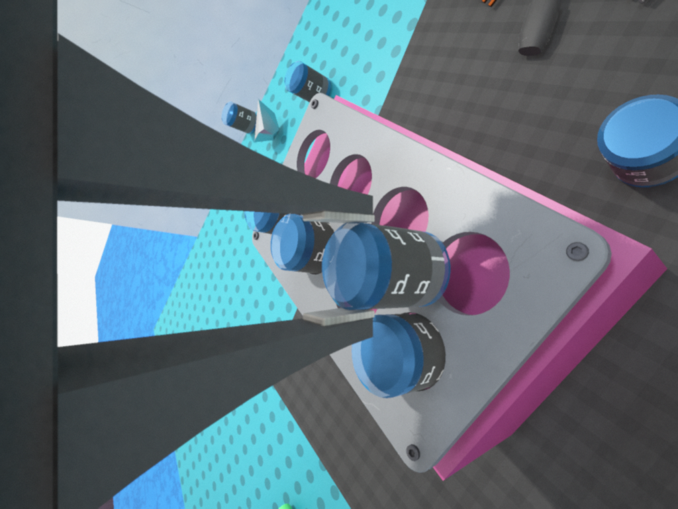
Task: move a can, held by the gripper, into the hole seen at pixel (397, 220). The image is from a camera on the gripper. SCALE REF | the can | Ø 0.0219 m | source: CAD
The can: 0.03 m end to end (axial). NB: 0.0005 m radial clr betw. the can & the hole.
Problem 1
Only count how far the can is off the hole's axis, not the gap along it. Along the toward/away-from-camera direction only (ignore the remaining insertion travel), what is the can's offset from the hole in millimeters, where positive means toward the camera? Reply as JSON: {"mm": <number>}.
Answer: {"mm": 15.0}
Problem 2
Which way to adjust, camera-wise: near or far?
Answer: Far.
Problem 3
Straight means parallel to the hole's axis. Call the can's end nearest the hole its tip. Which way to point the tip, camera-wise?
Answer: Away from the camera.
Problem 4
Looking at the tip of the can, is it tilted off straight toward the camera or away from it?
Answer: Toward
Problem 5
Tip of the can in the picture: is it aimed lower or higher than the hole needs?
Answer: higher
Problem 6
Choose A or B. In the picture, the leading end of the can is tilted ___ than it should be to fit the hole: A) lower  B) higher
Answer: B
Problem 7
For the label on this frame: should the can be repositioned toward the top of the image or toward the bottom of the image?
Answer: Top
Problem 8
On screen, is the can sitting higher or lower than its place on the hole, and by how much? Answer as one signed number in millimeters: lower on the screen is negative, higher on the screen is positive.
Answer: -12.8 mm
